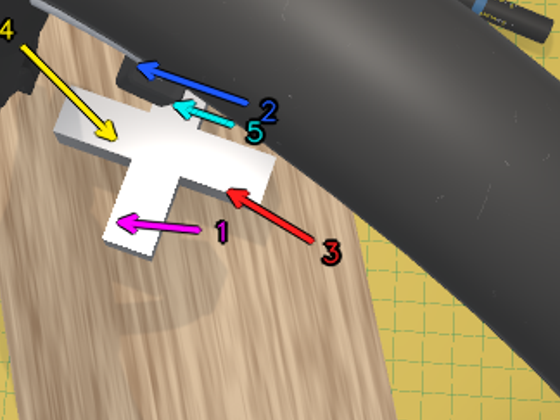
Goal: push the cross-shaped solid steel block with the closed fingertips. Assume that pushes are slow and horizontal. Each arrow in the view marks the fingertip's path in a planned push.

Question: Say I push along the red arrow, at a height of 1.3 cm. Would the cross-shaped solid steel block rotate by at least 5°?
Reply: No
